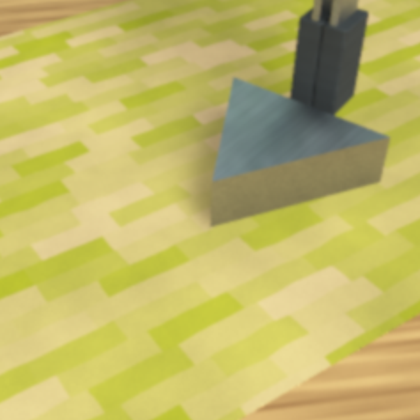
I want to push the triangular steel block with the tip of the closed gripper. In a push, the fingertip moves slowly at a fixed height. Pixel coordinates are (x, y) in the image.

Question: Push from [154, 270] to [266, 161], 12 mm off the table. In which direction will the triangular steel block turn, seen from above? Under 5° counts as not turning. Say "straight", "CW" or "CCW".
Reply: CW
